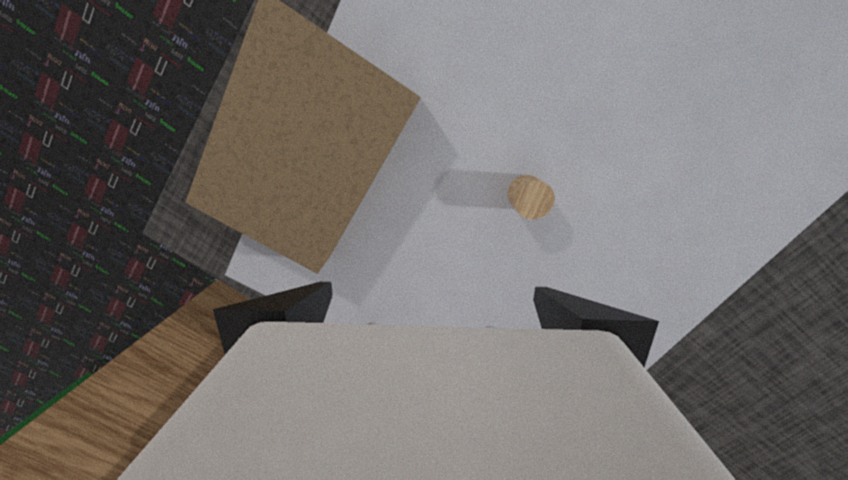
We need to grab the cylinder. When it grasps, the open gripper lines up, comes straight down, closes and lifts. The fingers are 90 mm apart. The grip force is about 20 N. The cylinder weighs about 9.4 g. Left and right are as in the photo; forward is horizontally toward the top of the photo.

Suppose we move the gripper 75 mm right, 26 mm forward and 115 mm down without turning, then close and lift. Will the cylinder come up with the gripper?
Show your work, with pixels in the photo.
Open fingertips: (475, 181) and (598, 183)
Their height above the table: 11 mm
Way in: clear.
The fingers overlap it by 14 mm from their tips.
Width at the pads: 26 mm
Once gripped, the pads press on it about 10° from head-on.
Weight: about 9.4 g
Center of mass: (529, 196), 11 mm horizontally from the middle of where it's gripped
The pads can hold that.
Answer: Yes.
